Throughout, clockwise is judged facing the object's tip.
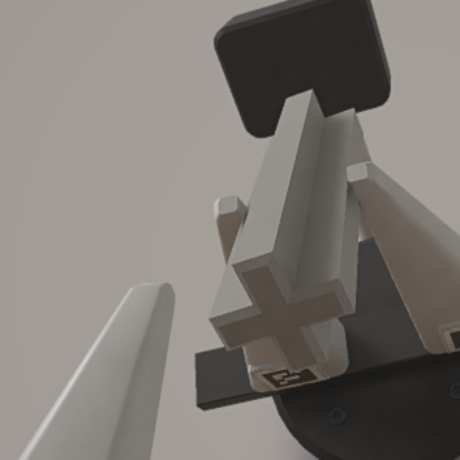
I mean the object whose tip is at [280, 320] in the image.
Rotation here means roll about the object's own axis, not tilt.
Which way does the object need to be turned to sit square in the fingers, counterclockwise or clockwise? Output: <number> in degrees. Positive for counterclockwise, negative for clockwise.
-5
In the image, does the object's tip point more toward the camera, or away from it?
toward
